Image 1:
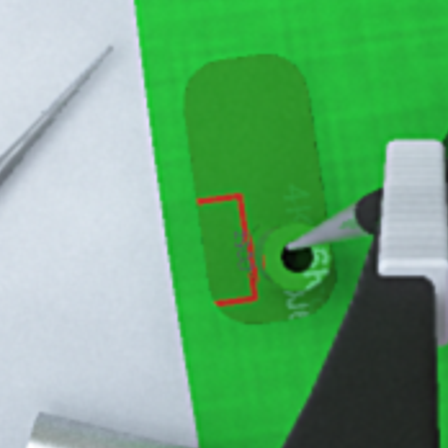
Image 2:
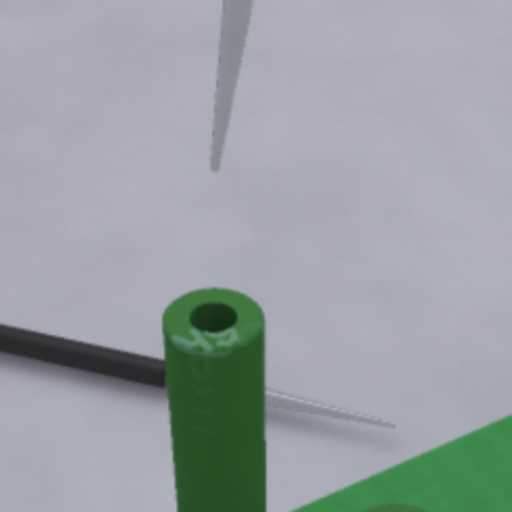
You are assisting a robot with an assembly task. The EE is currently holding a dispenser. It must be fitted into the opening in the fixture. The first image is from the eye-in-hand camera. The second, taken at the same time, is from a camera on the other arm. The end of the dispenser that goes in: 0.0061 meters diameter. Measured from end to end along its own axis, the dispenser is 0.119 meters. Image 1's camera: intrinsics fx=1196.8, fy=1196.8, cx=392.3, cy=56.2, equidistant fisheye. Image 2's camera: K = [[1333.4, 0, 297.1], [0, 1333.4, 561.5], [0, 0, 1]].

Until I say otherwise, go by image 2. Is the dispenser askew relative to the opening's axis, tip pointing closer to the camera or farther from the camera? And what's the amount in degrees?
Farther, 7.8 deg
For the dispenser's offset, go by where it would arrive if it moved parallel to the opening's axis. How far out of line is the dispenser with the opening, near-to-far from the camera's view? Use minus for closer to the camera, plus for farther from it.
+3.4 mm
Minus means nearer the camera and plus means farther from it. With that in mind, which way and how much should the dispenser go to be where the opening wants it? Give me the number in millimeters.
-3.4 mm
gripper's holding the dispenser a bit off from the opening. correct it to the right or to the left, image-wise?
to the left
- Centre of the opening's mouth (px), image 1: (297, 256)
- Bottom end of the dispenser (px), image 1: (290, 246)
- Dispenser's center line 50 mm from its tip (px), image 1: (368, 216)
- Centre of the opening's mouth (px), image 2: (213, 317)
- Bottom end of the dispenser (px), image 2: (214, 168)
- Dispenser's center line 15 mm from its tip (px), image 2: (228, 69)
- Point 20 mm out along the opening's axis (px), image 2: (207, 193)
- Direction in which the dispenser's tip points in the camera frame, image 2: [-0.16, 0.56, 0.81]
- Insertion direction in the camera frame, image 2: [-0.01, 0.66, 0.75]
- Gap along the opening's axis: 21.6 mm
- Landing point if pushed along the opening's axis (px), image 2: (219, 302)
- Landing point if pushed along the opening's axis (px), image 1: (283, 246)
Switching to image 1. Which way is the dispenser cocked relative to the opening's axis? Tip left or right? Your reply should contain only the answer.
Left
